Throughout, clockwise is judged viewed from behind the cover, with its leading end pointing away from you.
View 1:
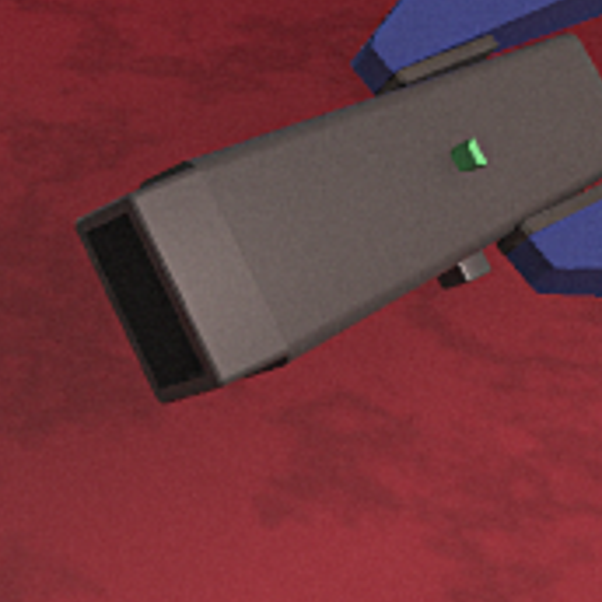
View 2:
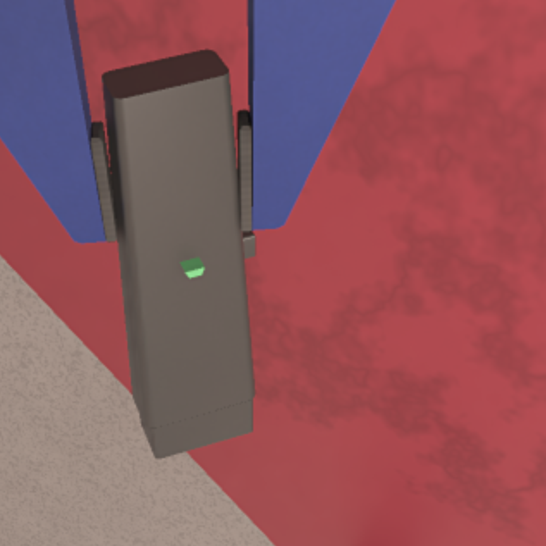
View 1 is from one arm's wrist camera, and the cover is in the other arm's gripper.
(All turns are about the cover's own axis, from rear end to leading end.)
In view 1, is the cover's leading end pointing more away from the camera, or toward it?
toward
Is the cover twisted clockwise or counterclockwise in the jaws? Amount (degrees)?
15.8° counterclockwise
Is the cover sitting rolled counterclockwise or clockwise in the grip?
counterclockwise
